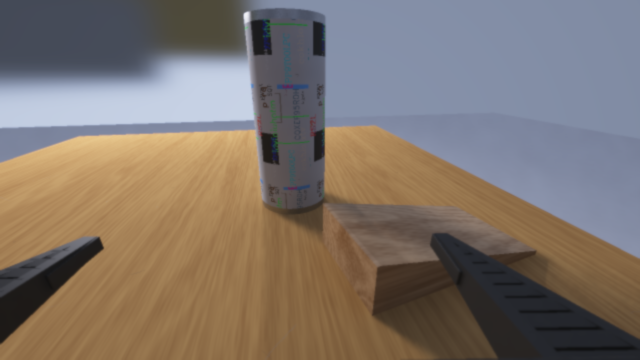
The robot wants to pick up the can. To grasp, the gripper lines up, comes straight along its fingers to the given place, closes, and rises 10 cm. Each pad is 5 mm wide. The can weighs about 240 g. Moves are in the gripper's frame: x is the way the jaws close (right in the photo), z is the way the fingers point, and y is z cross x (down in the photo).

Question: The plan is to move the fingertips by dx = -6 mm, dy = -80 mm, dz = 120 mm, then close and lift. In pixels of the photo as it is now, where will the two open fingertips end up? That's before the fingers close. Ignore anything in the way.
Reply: (195, 23) and (365, 23)

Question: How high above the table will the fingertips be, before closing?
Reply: 129 mm

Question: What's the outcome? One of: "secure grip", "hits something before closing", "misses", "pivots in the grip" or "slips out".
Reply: secure grip
